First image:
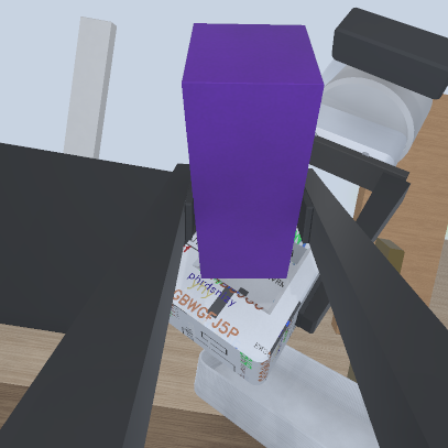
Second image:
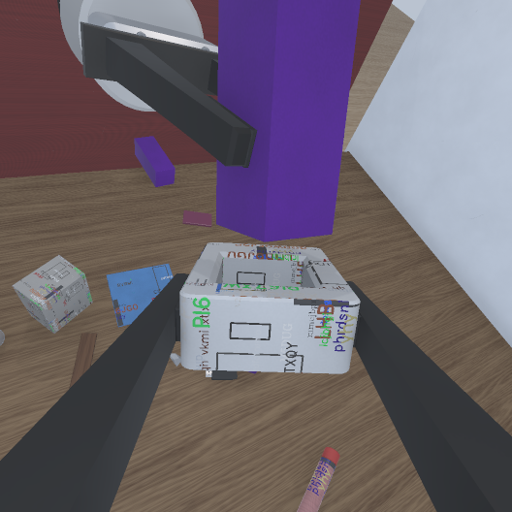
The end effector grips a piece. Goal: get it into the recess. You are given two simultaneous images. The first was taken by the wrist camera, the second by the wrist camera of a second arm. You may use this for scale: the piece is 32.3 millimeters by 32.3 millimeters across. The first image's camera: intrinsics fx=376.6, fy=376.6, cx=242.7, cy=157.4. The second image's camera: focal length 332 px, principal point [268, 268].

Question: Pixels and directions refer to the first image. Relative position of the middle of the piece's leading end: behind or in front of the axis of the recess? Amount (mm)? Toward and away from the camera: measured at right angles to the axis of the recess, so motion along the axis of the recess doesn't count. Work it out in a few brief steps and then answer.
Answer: The first image: tip at [243, 242], recess at [254, 255]
The second image: tip at [272, 229], recess at [265, 267]
Let g be the gap along the axis, d the offset away from the first image's camera, and s the offset to the right in the first image
s ≈ -4.9 mm
In the first image it looks 4.4 mm out along the axis: 0.55 g + 0.83 d + 0.02 s = 4.4
In the second image it looks 15.0 mm out along the axis: 0.95 g - 0.26 d - 0.17 s = 15.0
Solving: g = 13.9 mm, d = -3.8 mm
Answer: in front, 3.8 mm
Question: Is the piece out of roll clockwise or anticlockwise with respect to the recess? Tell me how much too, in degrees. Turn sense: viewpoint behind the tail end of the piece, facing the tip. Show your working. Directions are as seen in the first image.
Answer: Across its tip, its midline runs from [203, 242] to [282, 242]
Matched to the recess, that would run from [211, 224] to [277, 262]
So it's rolled about 34° anticlockwise
Answer: anticlockwise, 34°
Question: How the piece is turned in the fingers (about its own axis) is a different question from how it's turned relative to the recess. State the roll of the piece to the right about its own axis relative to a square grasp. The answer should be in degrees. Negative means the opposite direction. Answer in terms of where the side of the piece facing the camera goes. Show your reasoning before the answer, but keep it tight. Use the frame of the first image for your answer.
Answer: Across its tip, its midline runs from [203, 242] to [282, 242]
Square in the fingers, that would run from [203, 242] to [282, 242]
So it's rolled about 0°
Answer: 0
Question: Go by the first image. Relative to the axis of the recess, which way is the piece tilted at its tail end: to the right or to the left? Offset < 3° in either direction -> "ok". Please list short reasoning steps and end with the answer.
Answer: Tip at [243, 242]
50 mm back along its center line: [247, 151]
If it were straight, that would be at [246, 150]
The difference has a component of 0.3 px to the right
At about 3.13 px/mm, that's 0.3 / 3.13 = 0.1 mm
Its tail end leans asin(0.1 / 50) = 0° that way
Answer: ok
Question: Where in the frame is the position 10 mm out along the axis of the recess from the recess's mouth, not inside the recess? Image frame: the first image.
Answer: [255, 241]
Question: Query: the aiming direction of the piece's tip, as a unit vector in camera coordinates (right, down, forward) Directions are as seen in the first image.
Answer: [-0.02, 0.74, 0.68]
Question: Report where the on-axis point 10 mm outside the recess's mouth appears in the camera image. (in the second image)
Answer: [266, 242]
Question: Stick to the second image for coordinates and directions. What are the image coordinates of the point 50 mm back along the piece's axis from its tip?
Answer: [282, 86]
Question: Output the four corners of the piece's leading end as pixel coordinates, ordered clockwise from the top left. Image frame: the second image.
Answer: [215, 224], [279, 220], [332, 234], [264, 242]
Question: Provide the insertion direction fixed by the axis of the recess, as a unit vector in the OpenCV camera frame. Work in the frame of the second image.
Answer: [-0.07, 0.95, 0.31]
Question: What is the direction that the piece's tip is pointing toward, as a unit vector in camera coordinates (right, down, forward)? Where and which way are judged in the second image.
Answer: [-0.06, 0.95, 0.30]
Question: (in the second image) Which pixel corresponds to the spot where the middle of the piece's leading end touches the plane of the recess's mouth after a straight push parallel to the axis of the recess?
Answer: [270, 263]
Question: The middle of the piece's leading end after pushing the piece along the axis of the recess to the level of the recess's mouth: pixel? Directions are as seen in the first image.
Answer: [242, 261]
